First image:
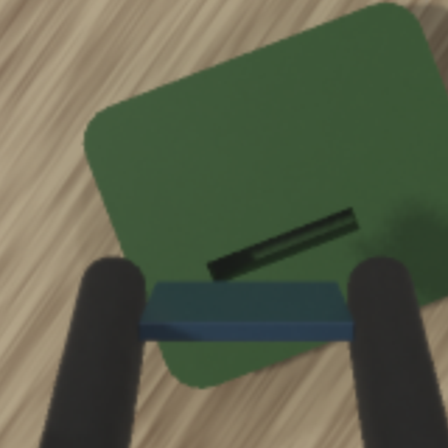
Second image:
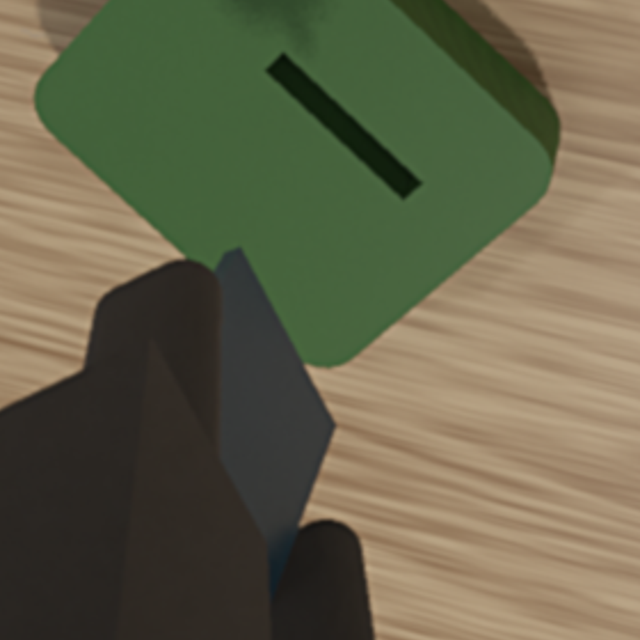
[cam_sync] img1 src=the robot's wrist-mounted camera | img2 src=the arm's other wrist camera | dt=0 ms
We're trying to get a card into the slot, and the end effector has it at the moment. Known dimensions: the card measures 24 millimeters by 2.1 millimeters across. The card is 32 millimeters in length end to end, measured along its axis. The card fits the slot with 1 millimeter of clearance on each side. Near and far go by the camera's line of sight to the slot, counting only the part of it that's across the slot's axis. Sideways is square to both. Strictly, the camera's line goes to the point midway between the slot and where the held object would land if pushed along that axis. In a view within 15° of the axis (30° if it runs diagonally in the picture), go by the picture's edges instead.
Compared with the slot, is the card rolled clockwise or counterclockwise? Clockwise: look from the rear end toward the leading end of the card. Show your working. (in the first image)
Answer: Across its leading end, its midline runs from (156, 288) to (336, 288)
Matched to the slot, that would run from (162, 320) to (330, 255)
So it's rolled about 21° clockwise
Final answer: clockwise
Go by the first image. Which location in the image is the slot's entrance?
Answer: (283, 246)
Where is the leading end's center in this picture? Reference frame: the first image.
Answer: (246, 288)
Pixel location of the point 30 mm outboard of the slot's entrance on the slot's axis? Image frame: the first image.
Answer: (288, 272)
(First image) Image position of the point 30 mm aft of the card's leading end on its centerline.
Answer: (246, 329)
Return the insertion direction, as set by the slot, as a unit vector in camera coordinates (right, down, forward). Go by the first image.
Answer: [0.00, 0.01, 1.00]
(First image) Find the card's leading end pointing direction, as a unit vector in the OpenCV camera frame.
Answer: [0.00, 0.01, 1.00]
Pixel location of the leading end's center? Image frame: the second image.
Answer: (282, 339)
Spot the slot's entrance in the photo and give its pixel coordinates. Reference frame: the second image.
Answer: (343, 127)
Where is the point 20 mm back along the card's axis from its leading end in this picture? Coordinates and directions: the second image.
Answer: (235, 439)
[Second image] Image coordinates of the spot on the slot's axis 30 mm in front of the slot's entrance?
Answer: (292, 226)
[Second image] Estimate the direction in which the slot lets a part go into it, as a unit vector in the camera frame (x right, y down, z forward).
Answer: [0.26, -0.40, 0.88]
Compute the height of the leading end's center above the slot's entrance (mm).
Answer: 46.5 mm
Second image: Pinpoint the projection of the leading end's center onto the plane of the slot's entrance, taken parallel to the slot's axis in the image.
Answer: (362, 165)
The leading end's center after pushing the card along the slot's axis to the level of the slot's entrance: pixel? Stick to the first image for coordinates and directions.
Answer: (246, 245)
